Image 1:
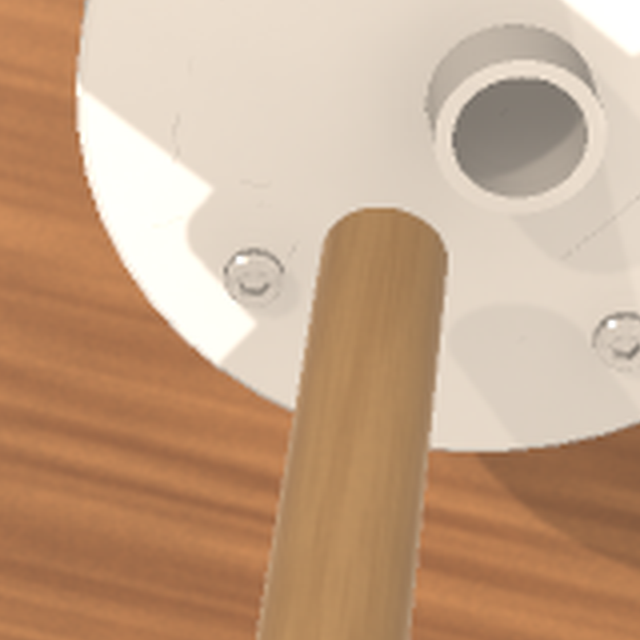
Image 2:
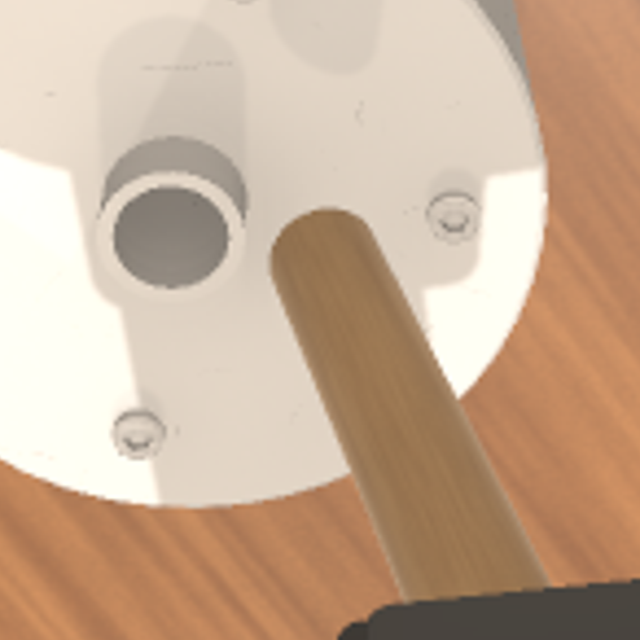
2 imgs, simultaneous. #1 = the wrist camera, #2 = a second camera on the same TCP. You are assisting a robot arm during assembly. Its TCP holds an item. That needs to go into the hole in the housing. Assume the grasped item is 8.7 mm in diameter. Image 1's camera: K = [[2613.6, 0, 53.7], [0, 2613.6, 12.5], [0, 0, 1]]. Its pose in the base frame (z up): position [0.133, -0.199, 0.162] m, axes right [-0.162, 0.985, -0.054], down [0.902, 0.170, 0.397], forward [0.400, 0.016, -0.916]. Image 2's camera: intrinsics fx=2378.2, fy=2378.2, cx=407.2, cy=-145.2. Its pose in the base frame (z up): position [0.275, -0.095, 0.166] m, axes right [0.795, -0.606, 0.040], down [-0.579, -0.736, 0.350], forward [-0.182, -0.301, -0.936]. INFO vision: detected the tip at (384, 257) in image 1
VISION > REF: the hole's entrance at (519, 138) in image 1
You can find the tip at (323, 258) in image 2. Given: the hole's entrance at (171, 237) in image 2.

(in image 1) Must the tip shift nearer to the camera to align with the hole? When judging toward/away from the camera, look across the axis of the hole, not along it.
yes
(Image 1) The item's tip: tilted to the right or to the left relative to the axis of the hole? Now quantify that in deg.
right, 10°
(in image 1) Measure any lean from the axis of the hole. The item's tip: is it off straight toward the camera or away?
Toward, by 7°.
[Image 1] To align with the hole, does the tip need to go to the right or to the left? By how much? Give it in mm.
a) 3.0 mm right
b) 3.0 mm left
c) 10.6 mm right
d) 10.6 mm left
c
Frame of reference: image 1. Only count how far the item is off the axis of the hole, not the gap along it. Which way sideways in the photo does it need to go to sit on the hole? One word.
right
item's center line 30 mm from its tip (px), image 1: (342, 565)
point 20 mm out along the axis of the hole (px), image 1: (555, 280)
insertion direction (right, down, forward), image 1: [0.05, -0.40, 0.92]
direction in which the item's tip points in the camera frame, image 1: [0.19, -0.53, 0.82]
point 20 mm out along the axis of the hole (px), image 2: (156, 377)
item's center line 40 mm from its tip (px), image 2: (460, 557)
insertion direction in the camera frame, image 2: [-0.04, -0.35, 0.94]
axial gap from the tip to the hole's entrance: 3.0 mm
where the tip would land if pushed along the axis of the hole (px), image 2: (323, 239)
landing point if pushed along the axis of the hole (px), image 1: (381, 237)
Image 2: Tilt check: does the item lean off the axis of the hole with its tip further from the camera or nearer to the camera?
further
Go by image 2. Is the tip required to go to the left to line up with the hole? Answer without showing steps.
yes
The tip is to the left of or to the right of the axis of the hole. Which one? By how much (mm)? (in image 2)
right, 12.1 mm
